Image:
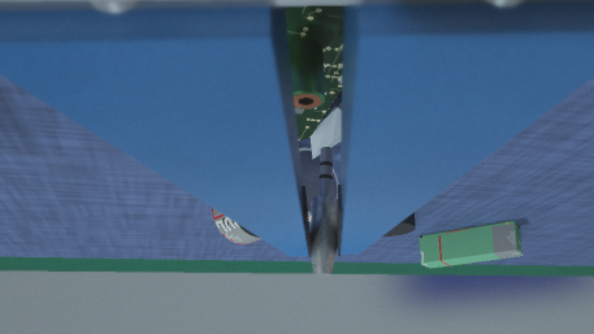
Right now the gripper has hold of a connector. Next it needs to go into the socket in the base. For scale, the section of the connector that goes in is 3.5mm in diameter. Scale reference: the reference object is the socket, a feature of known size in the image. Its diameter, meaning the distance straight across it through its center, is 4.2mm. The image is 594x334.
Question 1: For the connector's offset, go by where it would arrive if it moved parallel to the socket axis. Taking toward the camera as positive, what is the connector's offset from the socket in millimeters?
-4 mm
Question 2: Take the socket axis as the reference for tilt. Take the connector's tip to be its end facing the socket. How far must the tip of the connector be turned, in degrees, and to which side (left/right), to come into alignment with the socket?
4 degrees, left
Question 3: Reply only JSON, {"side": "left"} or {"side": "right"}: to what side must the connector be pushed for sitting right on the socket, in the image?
{"side": "left"}
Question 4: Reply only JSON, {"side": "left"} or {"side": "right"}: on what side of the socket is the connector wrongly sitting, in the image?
{"side": "right"}
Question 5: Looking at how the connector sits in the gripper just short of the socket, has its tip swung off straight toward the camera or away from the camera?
Its tip has swung 4° toward the camera.
